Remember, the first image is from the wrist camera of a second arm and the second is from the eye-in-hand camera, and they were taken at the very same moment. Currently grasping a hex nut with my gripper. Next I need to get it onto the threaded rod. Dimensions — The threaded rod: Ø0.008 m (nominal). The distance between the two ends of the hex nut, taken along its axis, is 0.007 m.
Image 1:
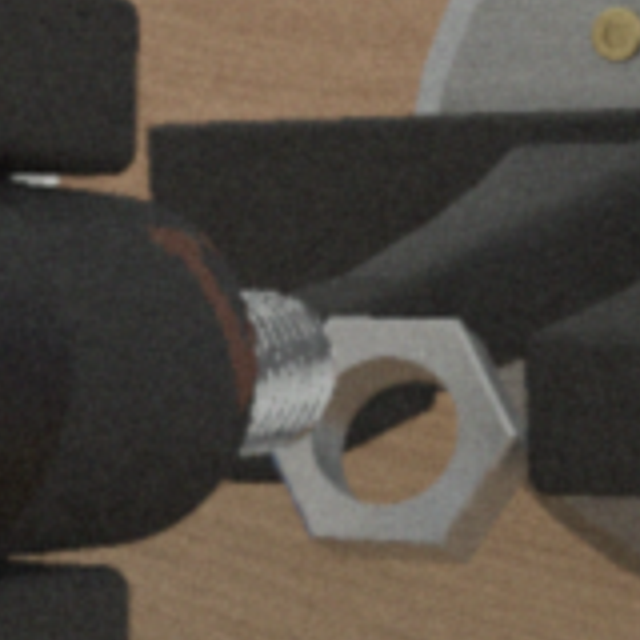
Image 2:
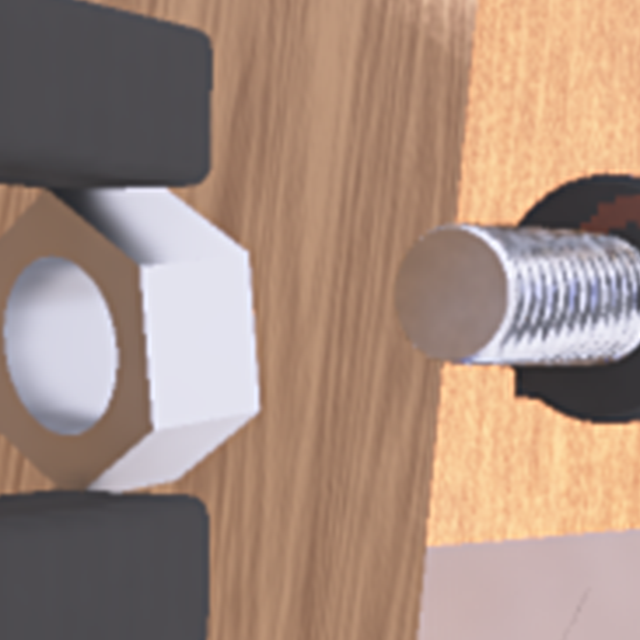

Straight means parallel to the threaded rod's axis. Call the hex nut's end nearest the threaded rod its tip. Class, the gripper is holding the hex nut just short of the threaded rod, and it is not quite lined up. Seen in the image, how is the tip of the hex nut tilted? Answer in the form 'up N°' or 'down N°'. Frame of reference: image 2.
up 7°
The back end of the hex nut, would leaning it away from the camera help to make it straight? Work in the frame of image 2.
No
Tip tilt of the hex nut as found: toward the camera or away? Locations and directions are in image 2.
As found, the tip is tilted 11° toward the camera.
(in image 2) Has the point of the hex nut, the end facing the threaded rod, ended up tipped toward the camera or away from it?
Toward the camera
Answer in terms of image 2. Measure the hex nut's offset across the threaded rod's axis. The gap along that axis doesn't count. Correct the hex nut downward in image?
No
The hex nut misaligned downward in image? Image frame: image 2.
Yes
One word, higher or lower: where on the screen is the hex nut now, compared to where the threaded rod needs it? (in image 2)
lower
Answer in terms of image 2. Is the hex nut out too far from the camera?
Yes
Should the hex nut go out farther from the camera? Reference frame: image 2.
No
